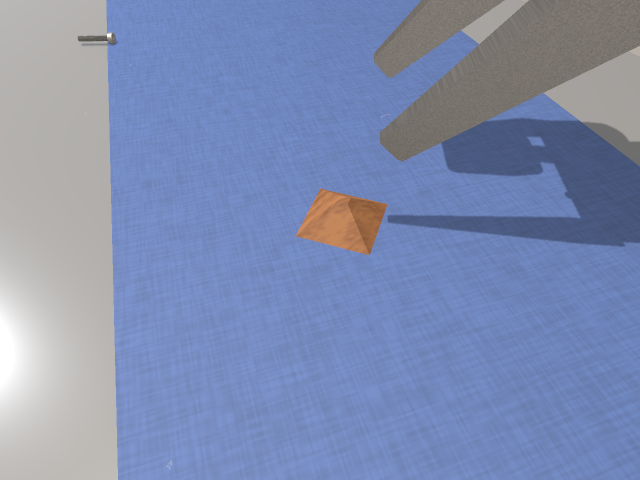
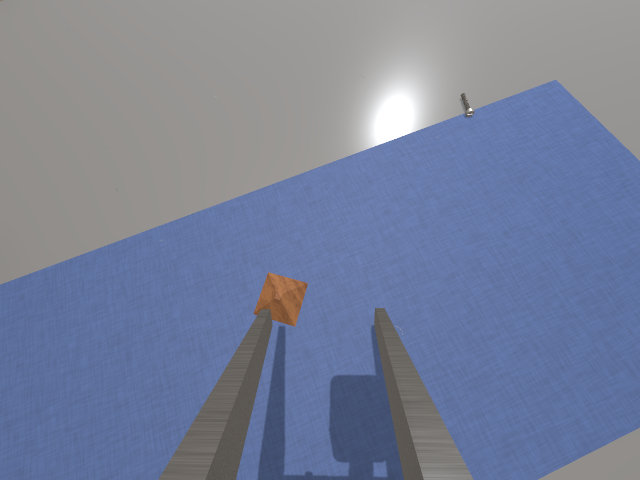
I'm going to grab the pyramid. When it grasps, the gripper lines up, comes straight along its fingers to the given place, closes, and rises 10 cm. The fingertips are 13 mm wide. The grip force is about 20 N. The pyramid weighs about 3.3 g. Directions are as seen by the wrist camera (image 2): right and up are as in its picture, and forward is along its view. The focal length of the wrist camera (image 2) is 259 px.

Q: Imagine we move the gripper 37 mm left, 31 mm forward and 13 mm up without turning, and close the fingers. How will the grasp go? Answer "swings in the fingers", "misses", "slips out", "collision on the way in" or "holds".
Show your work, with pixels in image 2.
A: Open fingertips: (228, 286) and (314, 285)
Their height above the table: 18 mm
Way in: clear.
Between the pads: nothing. They close 2 mm to the side of it.
Answer: misses
